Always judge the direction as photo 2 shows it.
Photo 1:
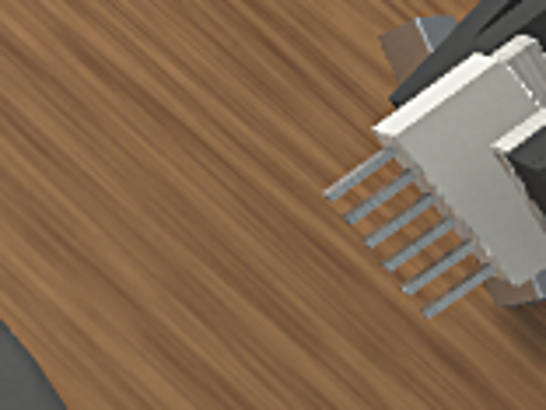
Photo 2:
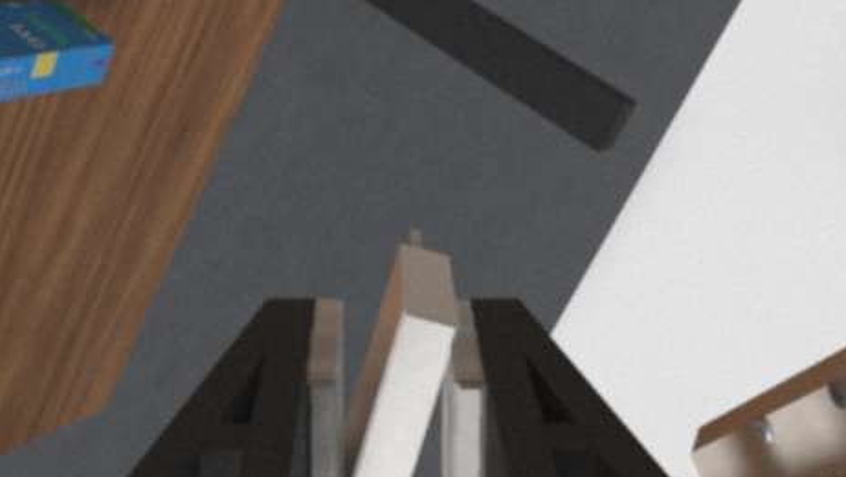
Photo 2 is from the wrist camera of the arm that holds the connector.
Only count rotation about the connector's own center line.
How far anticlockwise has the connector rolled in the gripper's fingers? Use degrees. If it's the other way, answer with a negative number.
-16

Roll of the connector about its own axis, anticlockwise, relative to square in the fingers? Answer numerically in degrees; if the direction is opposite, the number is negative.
-16
